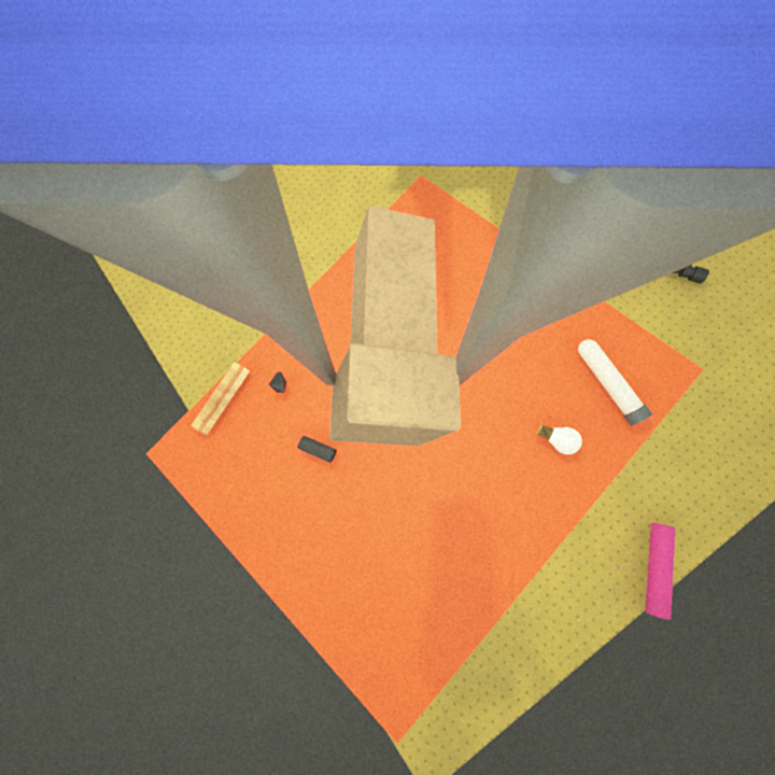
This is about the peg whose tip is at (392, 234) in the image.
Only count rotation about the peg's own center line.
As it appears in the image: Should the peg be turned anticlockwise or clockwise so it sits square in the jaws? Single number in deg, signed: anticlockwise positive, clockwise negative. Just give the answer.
17

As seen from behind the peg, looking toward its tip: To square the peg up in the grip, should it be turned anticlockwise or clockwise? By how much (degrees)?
anticlockwise, 17°

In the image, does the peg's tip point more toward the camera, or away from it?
away
